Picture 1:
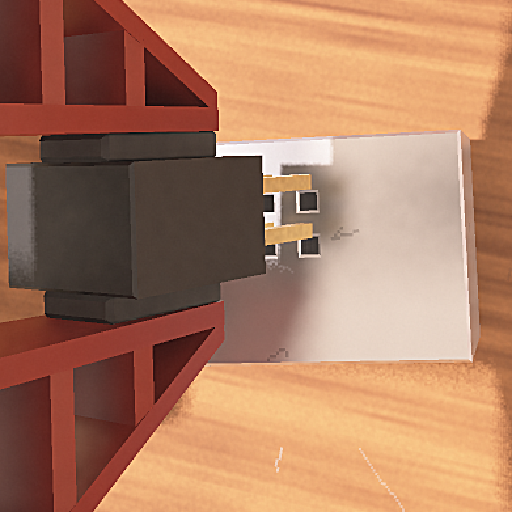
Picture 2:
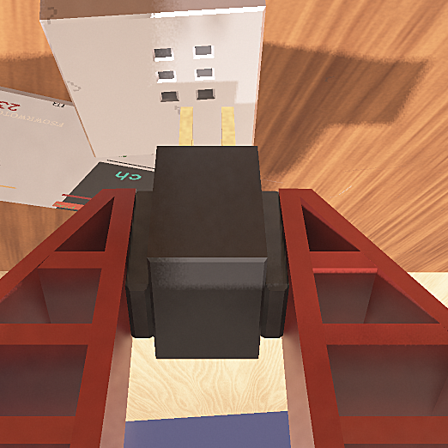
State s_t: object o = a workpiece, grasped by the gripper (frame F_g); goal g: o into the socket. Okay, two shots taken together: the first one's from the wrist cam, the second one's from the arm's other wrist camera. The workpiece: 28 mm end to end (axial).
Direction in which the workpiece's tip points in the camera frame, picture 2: [0.00, -0.67, 0.74]
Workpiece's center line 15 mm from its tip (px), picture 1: (169, 216)
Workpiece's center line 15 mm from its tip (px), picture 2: (207, 225)
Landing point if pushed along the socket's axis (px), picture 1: (286, 204)
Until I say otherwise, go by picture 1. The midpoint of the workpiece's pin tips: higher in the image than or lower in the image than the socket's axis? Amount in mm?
2.4 mm higher
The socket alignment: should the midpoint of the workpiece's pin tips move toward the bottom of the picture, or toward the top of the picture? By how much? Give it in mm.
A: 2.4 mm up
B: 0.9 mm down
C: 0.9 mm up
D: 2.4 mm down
D
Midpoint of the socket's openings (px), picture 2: (185, 75)
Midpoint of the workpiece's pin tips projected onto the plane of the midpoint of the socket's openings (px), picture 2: (203, 84)
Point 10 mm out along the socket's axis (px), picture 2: (189, 143)
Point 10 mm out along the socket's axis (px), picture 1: (242, 228)
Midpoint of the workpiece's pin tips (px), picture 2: (207, 143)
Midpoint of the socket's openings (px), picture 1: (265, 225)
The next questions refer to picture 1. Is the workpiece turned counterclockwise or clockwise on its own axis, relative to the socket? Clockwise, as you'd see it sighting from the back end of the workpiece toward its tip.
Clockwise
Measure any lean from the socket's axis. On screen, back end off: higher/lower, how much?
Lower, 3.5°
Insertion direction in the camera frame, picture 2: [-0.06, -0.92, 0.40]
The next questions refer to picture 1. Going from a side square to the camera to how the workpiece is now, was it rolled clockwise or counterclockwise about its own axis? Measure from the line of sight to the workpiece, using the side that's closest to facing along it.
Clockwise
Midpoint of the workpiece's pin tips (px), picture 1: (267, 205)
